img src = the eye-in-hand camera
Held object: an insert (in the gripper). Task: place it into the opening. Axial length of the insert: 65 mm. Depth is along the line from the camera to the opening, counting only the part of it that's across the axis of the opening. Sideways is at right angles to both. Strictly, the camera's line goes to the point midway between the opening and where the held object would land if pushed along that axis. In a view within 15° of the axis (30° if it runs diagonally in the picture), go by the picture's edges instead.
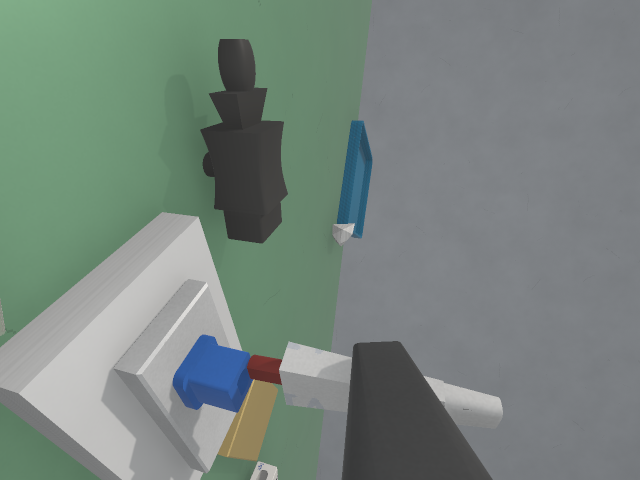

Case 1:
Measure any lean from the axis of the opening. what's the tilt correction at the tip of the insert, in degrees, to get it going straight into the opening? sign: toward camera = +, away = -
-2°

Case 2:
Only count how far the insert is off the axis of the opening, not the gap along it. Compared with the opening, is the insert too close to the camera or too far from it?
Too far

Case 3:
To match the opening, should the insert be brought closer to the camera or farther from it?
Closer

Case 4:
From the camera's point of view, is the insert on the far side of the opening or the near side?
The far side

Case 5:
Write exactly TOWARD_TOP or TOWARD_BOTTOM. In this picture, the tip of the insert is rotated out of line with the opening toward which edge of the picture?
TOWARD_BOTTOM

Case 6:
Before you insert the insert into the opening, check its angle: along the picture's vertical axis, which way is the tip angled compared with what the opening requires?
Down

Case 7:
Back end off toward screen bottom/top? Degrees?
Toward screen top, 3°

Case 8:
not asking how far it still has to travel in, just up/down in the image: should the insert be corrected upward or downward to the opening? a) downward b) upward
a
